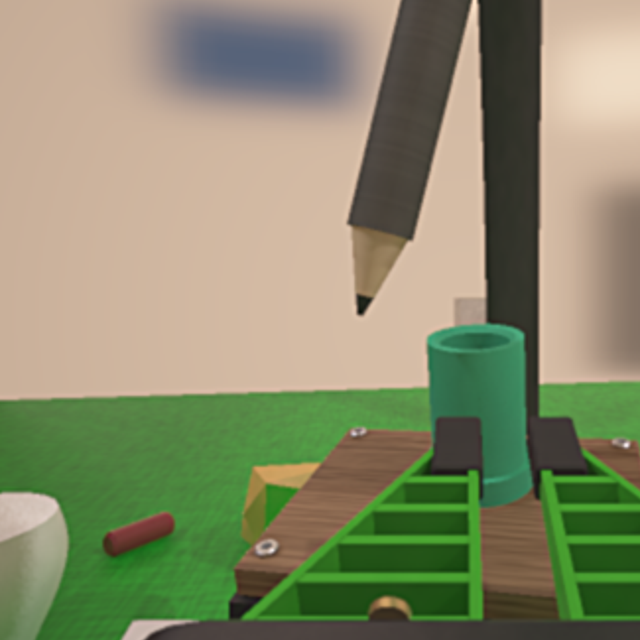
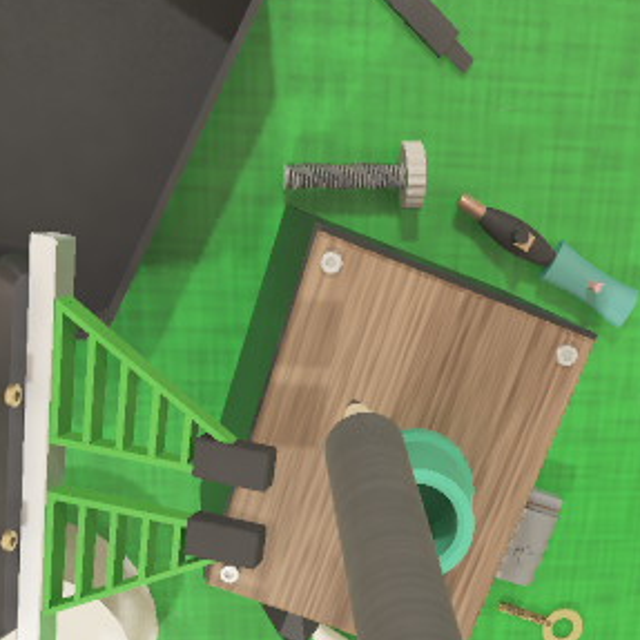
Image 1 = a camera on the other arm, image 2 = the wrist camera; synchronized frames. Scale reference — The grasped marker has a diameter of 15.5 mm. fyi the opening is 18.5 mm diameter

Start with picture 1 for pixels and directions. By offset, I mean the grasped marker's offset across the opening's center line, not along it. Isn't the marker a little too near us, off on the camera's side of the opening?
Yes

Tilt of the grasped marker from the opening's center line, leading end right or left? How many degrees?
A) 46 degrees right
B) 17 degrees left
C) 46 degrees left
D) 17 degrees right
B

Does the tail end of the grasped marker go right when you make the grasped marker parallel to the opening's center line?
no

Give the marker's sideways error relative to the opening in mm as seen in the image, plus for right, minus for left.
-27.6 mm

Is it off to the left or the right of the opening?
left

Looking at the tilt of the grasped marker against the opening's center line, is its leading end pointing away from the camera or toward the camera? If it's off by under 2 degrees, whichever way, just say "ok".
toward

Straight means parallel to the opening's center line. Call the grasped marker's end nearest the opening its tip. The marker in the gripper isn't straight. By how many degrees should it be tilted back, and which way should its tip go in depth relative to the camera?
10°, tip away from the camera
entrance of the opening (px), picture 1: (474, 337)
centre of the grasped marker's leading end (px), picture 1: (359, 315)
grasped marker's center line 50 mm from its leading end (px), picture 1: (412, 99)
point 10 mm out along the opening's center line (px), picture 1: (473, 299)
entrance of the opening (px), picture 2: (417, 525)
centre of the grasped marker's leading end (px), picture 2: (353, 402)
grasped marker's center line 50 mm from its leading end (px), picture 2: (385, 537)
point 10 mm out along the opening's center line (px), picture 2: (417, 537)
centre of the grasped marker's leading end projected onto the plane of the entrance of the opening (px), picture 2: (356, 394)
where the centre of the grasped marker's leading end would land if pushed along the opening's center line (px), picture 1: (364, 363)
